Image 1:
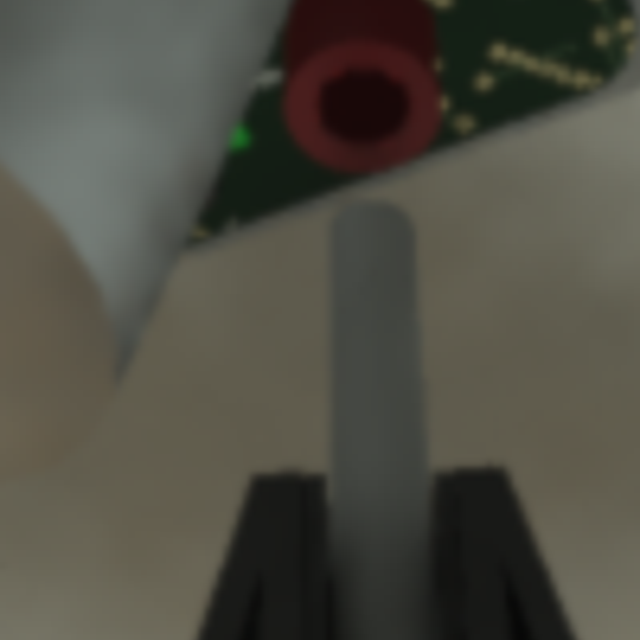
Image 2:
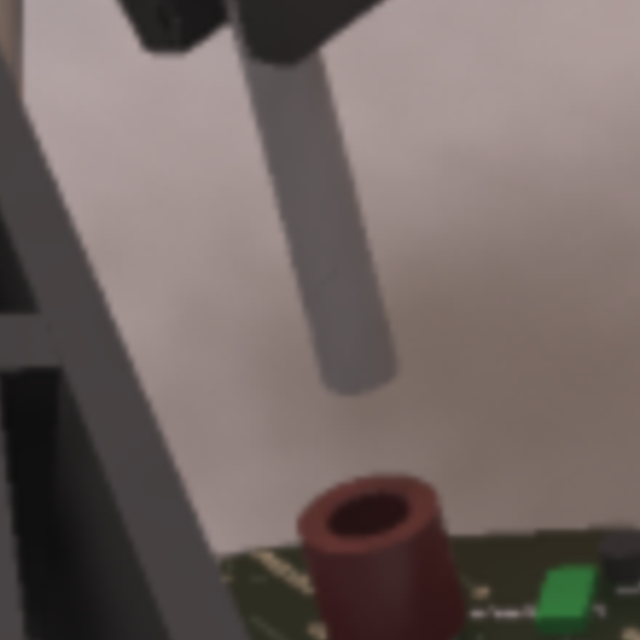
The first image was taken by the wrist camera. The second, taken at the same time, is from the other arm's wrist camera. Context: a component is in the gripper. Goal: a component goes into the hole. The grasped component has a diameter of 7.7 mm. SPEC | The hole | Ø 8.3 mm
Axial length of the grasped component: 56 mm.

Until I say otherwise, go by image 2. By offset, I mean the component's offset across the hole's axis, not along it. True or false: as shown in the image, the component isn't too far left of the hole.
True
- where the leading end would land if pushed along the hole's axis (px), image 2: (389, 489)
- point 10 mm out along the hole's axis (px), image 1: (365, 174)
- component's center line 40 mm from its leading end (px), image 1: (383, 568)
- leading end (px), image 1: (371, 235)
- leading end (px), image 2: (361, 374)
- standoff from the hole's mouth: 13.0 mm
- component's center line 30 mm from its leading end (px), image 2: (291, 98)
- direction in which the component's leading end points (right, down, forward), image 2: [0.25, 0.90, 0.36]
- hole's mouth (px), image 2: (367, 512)
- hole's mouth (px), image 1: (363, 109)
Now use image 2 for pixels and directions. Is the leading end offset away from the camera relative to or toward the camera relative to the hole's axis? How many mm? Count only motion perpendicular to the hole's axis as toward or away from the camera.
away, 3.4 mm
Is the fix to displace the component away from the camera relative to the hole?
No
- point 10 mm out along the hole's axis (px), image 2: (345, 424)
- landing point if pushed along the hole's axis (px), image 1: (369, 148)
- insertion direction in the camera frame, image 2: [0.25, 0.90, 0.36]
